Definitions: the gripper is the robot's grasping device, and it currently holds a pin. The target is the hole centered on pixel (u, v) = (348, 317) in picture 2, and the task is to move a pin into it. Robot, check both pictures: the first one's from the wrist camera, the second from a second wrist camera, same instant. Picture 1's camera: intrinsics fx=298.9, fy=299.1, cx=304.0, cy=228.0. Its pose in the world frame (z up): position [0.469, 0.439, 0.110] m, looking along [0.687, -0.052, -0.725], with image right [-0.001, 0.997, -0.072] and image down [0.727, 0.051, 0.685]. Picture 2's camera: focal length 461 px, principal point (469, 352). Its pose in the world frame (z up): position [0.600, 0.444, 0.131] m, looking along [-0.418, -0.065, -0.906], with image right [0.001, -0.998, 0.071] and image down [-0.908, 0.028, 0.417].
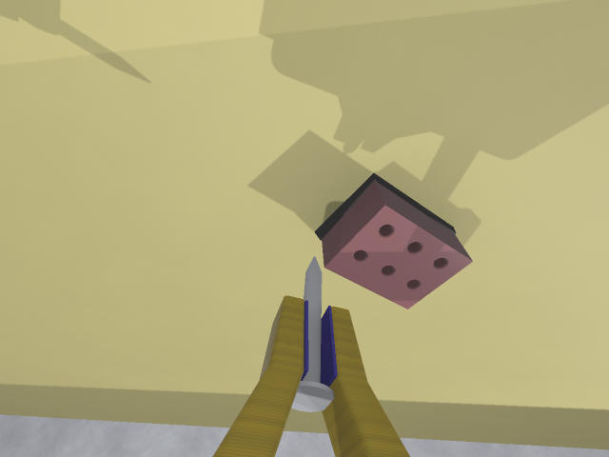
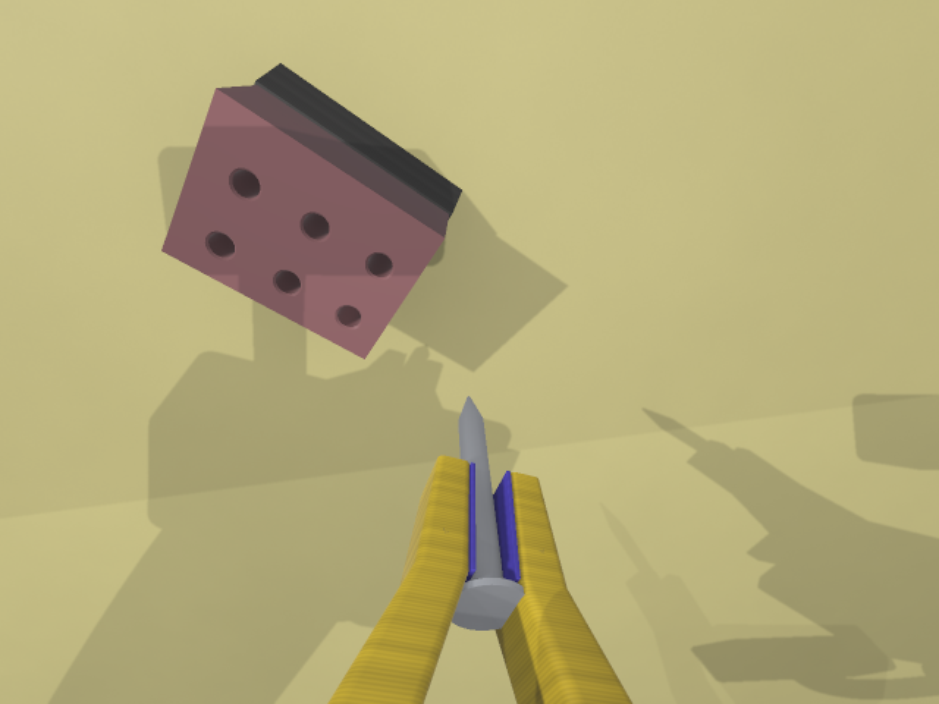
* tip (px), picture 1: (314, 257)
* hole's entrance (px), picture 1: (386, 231)
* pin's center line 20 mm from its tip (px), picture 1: (312, 302)
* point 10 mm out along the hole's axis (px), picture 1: (392, 246)
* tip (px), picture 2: (468, 397)
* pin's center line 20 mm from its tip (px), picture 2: (474, 463)
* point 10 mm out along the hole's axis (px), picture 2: (339, 336)
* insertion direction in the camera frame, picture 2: [0.01, -0.52, 0.85]
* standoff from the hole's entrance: 24.6 mm
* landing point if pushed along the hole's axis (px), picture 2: (469, 342)
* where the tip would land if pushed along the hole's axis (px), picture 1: (312, 217)
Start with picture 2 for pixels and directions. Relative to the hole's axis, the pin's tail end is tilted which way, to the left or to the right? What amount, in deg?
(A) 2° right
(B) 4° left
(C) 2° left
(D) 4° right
D
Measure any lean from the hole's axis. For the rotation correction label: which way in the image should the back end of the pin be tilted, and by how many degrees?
Left, 4°
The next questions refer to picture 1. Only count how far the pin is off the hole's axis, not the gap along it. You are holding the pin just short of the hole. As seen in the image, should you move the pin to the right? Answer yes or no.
Yes
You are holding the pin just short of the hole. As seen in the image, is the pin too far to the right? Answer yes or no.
No
